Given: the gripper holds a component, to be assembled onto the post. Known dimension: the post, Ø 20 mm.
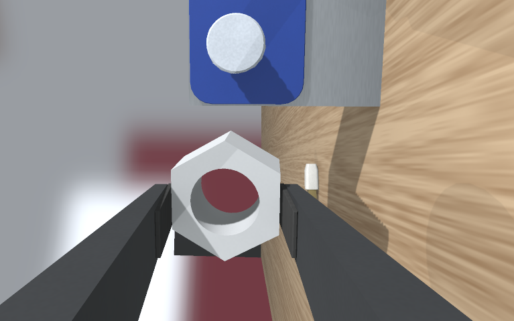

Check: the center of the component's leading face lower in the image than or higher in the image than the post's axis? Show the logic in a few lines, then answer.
Leading end at [230, 184], post at [235, 43]
Gap along the axis ≈ 1.3 mm
Pushed straight on, it lands at [231, 182]
Its miss has a component of 139.7 px down in the image
Scale that way ≈ 2.97 px/mm
Offset = 139.7 / 2.97 = 47.0 mm
Answer: Lower

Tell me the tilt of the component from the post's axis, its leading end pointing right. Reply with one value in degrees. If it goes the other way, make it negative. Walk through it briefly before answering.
Leading end at [230, 184]
10 mm back along its center line: [227, 194]
If it were straight, that would be at [229, 194]
The difference has a component of 2.3 px left
At about 3.2 px/mm, that's 2.3 / 3.2 = 0.7 mm
Its back end leans asin(0.7 / 10) = 4° that way, so its leading end points right
Answer: 4
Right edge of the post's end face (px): [263, 43]
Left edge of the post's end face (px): [207, 43]
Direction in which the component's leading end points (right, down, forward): [0.12, -0.15, 0.98]
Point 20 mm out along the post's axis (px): [233, 37]
